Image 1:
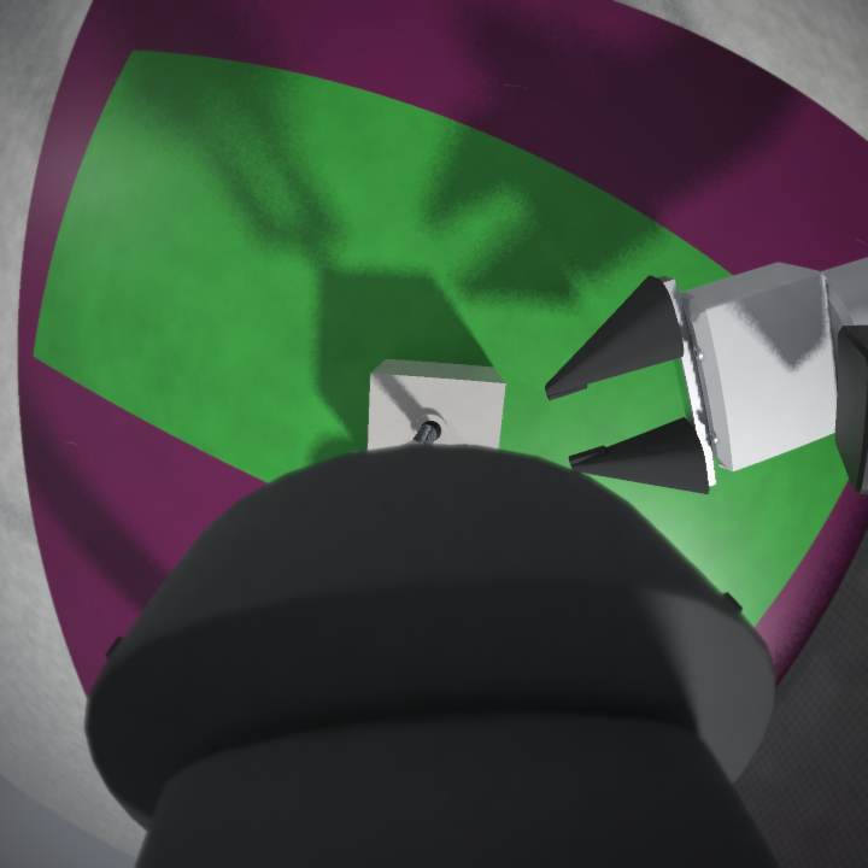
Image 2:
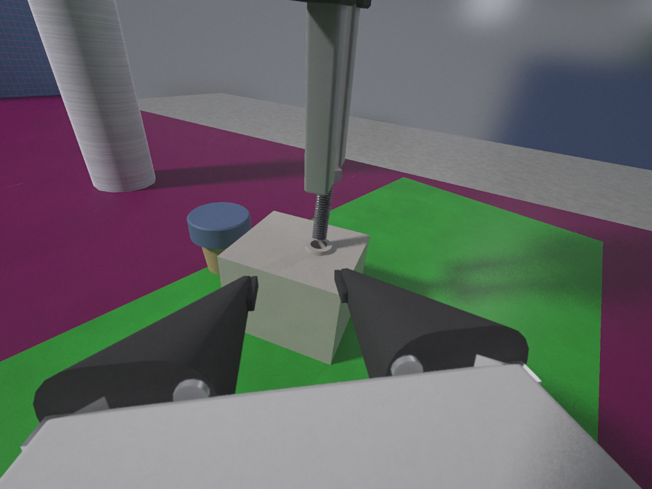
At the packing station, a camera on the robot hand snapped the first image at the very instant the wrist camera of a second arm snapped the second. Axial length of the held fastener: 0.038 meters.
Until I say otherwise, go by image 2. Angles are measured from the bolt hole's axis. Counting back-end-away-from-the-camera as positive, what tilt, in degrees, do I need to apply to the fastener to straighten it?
-7 degrees

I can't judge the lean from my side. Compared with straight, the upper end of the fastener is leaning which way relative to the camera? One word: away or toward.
away

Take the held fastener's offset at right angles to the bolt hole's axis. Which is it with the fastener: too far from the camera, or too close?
Too far from the camera, 1.3 mm.

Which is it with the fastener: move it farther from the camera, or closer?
Move it closer to the camera, 1.3 mm.

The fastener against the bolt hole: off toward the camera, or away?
away
